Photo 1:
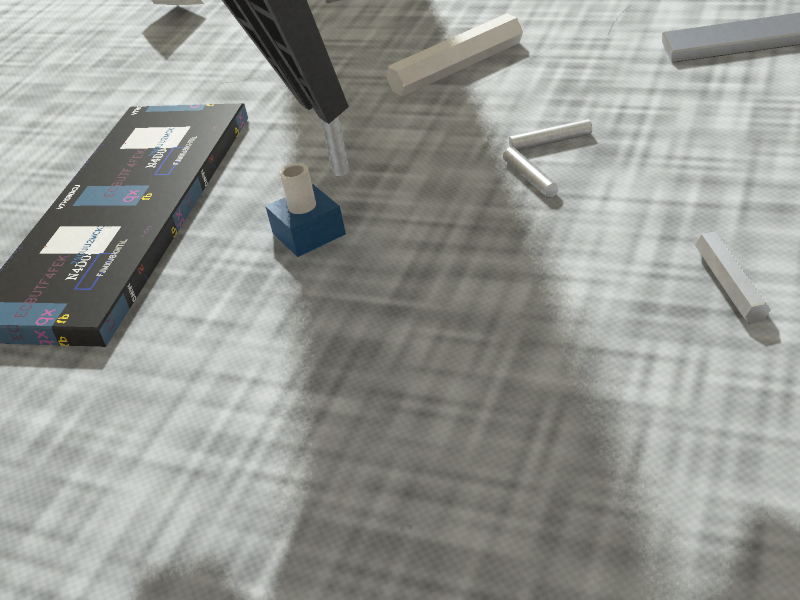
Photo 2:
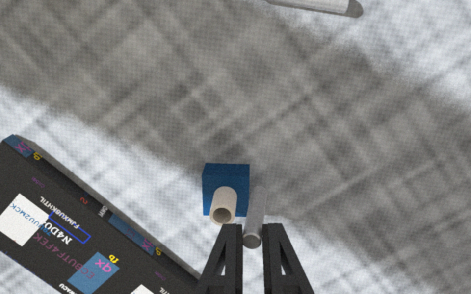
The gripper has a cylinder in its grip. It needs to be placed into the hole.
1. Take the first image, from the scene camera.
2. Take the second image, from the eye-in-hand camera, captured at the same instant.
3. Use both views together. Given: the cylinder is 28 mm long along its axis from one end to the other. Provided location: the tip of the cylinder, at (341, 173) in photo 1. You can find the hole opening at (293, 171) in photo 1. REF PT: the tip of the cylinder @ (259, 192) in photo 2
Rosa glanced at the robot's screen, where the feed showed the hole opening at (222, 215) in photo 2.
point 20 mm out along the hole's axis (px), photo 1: (279, 113)
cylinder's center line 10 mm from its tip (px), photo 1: (335, 143)
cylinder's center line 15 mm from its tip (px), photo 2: (255, 216)
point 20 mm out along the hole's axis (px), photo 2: (215, 253)
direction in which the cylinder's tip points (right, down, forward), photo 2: [0.14, -0.35, 0.93]
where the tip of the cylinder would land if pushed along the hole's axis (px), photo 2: (259, 191)
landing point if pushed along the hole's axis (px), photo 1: (341, 174)

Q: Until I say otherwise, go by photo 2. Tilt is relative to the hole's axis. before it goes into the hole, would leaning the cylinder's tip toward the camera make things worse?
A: no

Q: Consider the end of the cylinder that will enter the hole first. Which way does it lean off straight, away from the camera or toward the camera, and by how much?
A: Away from the camera, 2°

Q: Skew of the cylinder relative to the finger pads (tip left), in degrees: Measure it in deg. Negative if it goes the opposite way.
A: -6

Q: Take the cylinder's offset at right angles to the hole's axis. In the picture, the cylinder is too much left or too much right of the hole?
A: Too much right

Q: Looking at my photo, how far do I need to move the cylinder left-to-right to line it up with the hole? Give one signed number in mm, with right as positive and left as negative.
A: -11.8 mm

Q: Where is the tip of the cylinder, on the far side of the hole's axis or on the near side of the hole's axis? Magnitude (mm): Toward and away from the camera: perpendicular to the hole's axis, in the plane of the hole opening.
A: near side, 10.9 mm
